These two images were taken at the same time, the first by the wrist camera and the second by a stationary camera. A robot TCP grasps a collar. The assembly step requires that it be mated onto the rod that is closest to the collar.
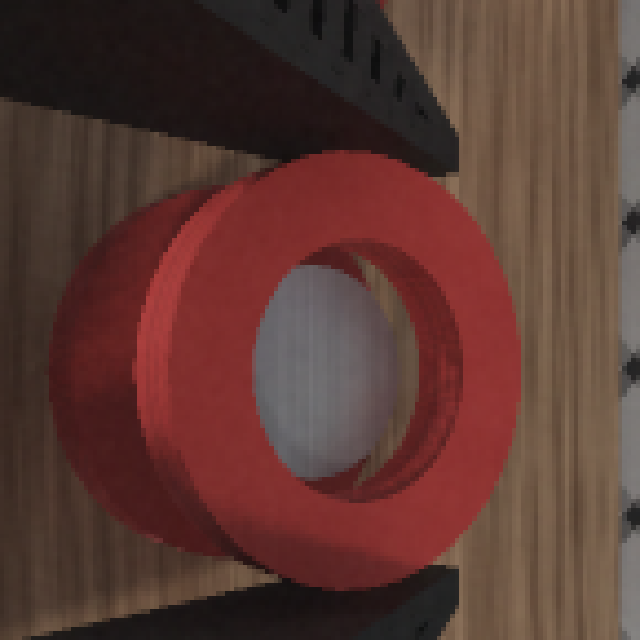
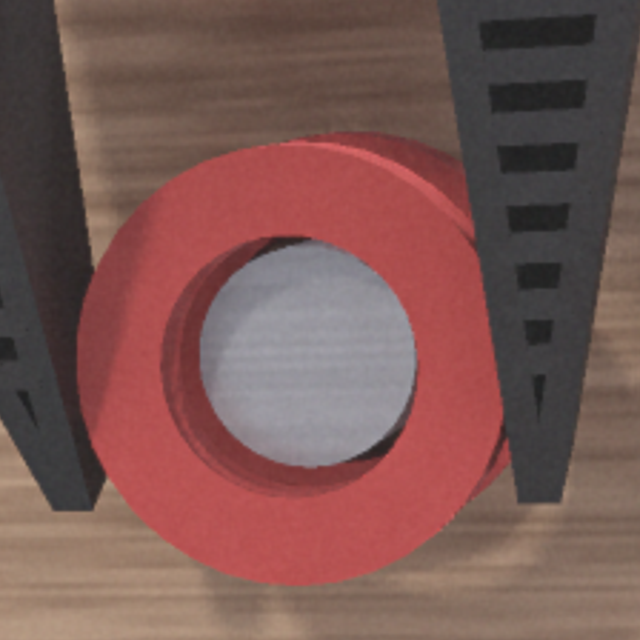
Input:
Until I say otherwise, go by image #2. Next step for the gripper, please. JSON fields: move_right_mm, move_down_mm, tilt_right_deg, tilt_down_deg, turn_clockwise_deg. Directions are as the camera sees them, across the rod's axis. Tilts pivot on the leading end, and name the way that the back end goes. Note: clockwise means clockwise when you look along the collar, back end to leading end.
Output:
{"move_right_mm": -0.2, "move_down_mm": -0.1, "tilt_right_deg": 0, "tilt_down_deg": 0, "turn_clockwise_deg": 0}
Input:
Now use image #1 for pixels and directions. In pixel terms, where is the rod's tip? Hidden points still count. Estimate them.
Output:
(316, 371)
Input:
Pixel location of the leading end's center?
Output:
(323, 370)
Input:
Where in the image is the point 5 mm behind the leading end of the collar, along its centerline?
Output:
(350, 370)
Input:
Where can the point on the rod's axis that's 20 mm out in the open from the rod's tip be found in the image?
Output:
(430, 372)
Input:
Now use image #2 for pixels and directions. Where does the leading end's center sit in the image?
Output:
(304, 359)
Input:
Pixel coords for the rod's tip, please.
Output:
(306, 357)
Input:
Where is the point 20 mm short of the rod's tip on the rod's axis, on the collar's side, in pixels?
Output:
(262, 378)
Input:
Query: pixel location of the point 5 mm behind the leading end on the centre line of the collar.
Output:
(294, 364)
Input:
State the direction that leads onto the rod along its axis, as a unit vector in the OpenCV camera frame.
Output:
[0.29, -0.15, 0.94]
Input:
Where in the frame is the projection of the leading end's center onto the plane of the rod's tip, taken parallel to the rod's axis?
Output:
(307, 358)
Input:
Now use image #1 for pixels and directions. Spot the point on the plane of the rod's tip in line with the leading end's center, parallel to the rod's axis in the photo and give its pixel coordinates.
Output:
(317, 370)
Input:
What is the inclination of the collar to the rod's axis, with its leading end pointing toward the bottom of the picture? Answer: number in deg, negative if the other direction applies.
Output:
0
